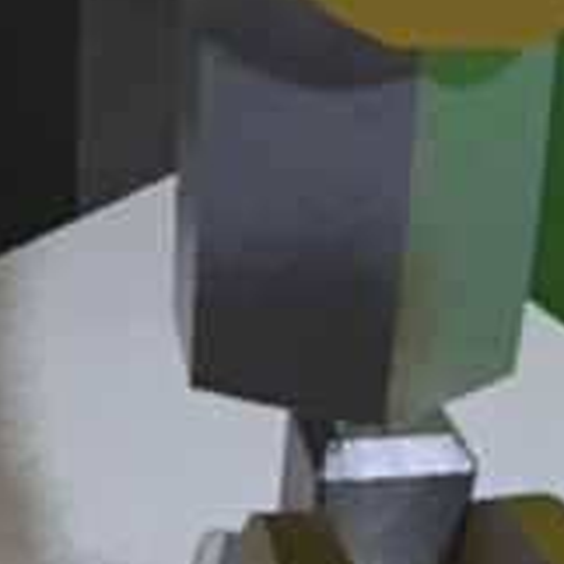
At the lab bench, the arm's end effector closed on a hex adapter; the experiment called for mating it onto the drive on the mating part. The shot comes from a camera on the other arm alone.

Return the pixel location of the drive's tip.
(383, 409)
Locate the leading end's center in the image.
(336, 345)
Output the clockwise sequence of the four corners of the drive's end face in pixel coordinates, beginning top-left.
(304, 380), (427, 375), (468, 439), (331, 448)
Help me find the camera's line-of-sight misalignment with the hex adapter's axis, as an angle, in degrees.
65
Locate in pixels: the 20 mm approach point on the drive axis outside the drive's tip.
(410, 159)
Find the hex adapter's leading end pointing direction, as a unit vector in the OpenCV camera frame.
[0.00, 0.97, 0.24]
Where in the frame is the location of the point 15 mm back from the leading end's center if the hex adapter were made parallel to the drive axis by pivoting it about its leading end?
(353, 138)
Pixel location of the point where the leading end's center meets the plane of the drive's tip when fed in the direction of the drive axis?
(326, 437)
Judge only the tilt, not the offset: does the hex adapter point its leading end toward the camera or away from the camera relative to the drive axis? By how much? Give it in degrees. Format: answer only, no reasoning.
1 deg toward
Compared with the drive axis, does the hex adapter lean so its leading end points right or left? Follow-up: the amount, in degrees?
0 deg
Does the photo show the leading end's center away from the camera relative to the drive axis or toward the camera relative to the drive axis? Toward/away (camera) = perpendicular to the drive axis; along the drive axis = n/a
toward
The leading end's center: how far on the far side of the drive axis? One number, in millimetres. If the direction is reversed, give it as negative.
-5.2
